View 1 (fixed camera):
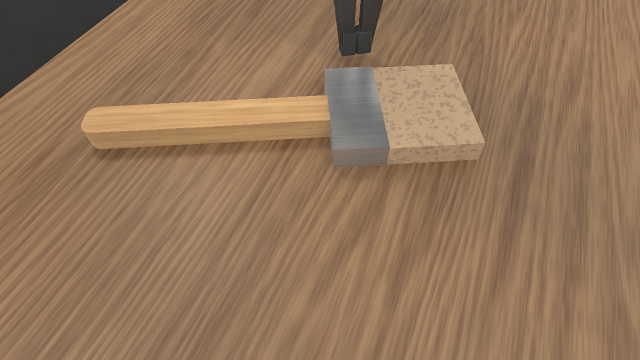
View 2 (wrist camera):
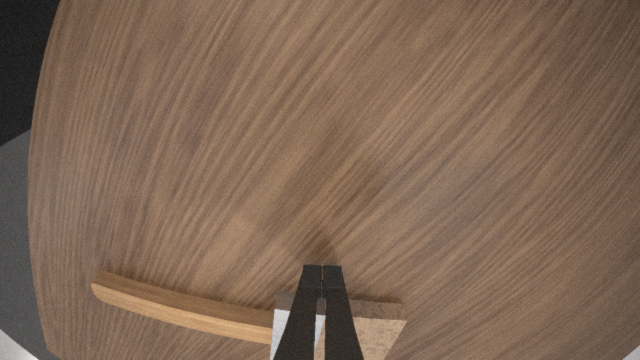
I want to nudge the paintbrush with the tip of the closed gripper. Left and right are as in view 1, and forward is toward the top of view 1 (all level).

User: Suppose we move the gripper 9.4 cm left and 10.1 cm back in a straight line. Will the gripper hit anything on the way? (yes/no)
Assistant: yes
